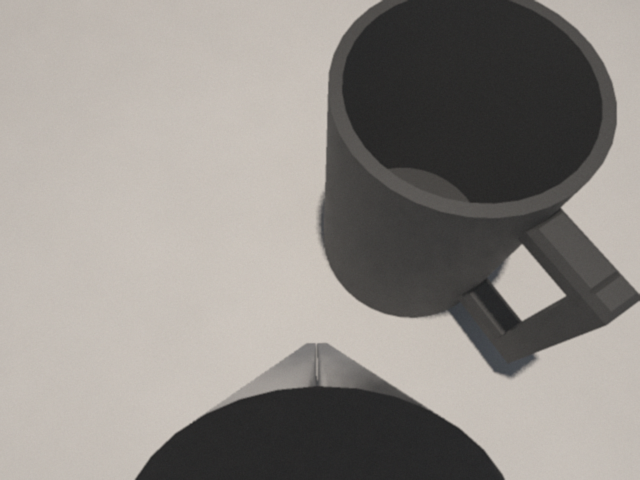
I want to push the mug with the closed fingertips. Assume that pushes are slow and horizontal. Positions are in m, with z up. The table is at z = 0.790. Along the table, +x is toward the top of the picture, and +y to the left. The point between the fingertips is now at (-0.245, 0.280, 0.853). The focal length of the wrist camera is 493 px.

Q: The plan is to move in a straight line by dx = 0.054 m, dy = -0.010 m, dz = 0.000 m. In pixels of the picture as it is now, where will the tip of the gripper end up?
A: (348, 176)

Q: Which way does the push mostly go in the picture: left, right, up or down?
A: up

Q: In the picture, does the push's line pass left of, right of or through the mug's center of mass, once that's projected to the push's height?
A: Left of it

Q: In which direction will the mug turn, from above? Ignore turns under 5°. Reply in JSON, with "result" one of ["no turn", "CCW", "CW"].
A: {"result": "CW"}

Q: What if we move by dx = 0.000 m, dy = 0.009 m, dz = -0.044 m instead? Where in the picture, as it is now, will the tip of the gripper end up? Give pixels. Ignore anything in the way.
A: (292, 372)

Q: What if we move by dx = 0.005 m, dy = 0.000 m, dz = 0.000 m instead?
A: (316, 335)

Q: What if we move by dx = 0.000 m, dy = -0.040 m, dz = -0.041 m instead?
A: (433, 371)

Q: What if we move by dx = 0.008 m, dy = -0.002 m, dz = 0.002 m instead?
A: (324, 321)
